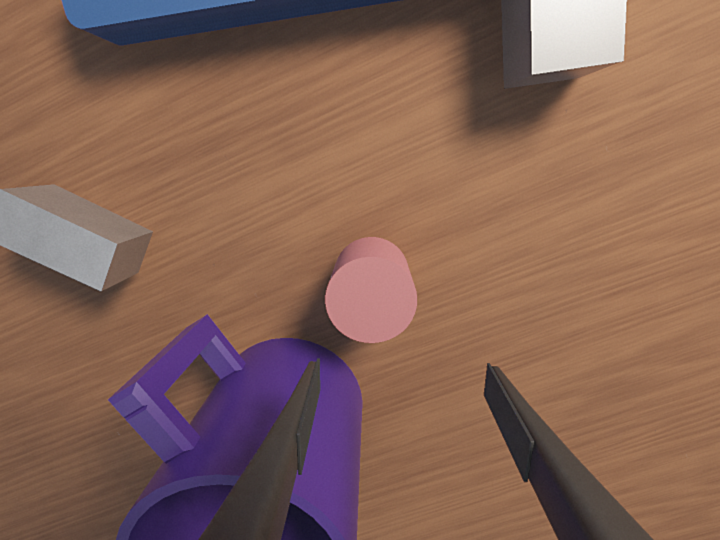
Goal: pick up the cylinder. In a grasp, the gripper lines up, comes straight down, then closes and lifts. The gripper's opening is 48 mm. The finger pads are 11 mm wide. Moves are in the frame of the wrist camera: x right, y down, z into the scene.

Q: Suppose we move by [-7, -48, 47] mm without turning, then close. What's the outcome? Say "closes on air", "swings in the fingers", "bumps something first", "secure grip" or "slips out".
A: closes on air

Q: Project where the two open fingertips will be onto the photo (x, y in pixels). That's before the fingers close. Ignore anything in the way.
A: [314, 227] and [430, 229]

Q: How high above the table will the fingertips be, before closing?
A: 17 mm

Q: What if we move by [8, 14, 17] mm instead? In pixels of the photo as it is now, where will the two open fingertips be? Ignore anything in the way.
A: [349, 401] and [493, 405]

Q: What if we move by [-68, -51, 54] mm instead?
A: [175, 223] and [285, 225]

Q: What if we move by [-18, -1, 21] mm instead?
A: [275, 354] and [414, 358]

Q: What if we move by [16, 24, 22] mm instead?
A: [371, 428] and [510, 432]

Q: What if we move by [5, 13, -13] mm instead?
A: [334, 437] and [520, 443]

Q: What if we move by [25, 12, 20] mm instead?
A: [397, 393] and [538, 397]

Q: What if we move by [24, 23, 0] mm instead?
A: [402, 453] and [568, 458]

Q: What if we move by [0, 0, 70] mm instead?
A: [335, 335] and [437, 337]
